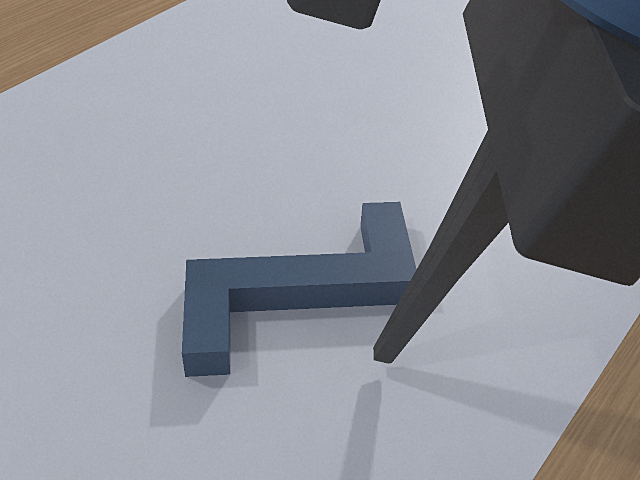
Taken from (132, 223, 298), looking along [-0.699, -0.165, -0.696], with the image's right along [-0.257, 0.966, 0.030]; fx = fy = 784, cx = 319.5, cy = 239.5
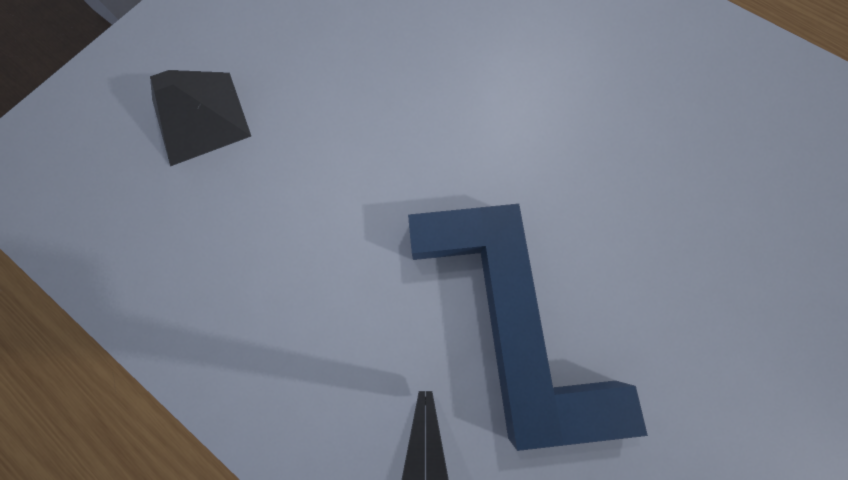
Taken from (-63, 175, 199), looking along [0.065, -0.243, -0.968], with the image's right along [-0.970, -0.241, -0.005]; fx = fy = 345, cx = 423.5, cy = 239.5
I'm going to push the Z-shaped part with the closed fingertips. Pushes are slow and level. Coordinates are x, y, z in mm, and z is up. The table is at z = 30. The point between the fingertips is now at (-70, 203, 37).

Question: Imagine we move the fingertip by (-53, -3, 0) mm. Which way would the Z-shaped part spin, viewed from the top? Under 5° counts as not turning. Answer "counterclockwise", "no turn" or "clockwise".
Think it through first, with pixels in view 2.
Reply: The push goes from (425, 398) to (548, 423).
In view 2, it goes mostly right.
The center of mass is at (513, 317).
The push's line passes below the center of mass.
Pushing right, below the center of mass, turns it counterclockwise.
Answer: counterclockwise

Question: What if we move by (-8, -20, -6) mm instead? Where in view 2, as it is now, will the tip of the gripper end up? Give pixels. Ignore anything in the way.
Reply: (451, 354)

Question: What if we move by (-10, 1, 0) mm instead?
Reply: (446, 407)
